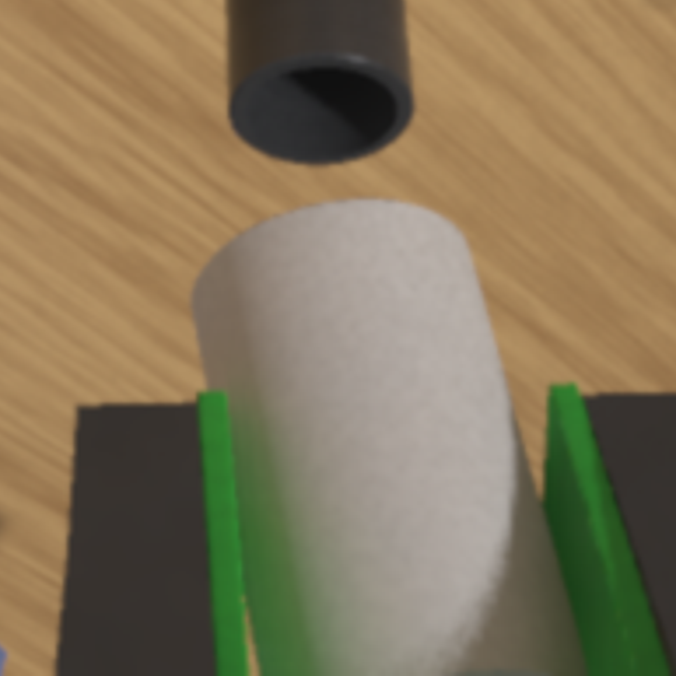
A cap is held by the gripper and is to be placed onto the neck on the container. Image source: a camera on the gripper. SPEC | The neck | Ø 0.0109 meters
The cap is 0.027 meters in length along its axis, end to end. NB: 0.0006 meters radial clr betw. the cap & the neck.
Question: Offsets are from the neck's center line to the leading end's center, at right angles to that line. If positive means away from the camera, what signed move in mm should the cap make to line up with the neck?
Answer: -2.8 mm

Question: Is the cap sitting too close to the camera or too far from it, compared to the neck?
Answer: Too far

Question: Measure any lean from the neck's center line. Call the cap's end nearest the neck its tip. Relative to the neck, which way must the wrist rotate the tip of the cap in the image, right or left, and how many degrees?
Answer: Right, 8 degrees

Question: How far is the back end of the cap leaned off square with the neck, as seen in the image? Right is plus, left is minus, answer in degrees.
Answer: 8°

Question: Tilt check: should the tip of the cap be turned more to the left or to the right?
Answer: right
